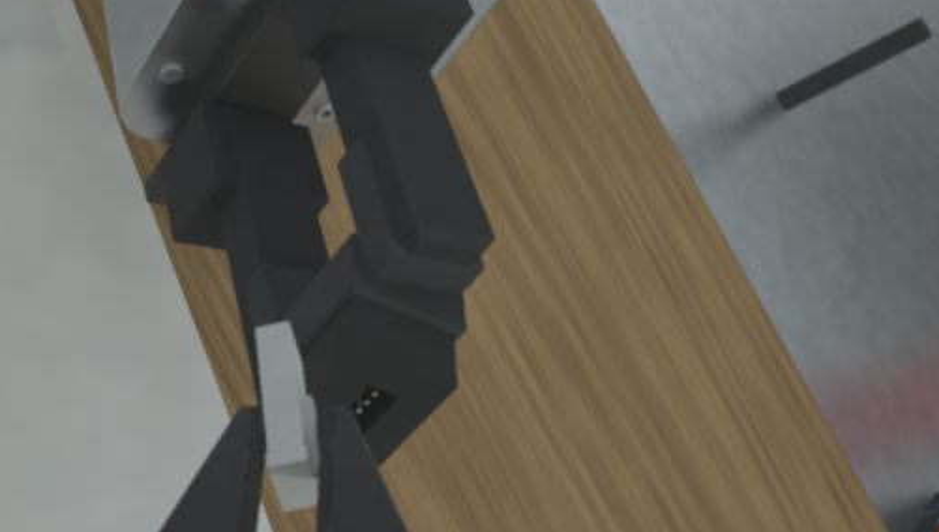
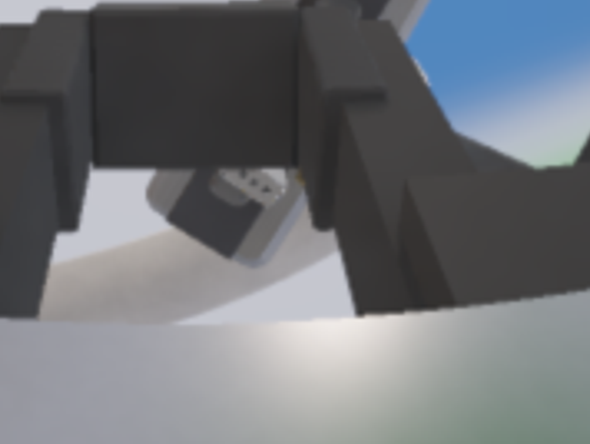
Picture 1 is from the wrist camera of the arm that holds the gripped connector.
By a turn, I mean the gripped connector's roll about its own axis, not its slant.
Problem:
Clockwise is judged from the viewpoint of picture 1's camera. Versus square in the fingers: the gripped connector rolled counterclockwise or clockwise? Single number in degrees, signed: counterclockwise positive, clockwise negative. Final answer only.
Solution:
7.9

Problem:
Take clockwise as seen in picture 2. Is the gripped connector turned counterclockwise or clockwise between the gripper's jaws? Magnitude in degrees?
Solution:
clockwise, 7.9°

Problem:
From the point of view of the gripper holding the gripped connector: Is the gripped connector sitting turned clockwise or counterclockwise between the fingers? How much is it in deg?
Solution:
counterclockwise, 7.9°

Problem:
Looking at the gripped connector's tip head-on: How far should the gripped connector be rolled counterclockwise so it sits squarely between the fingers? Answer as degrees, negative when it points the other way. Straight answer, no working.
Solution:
7.9

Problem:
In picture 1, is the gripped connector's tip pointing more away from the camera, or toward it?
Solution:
away
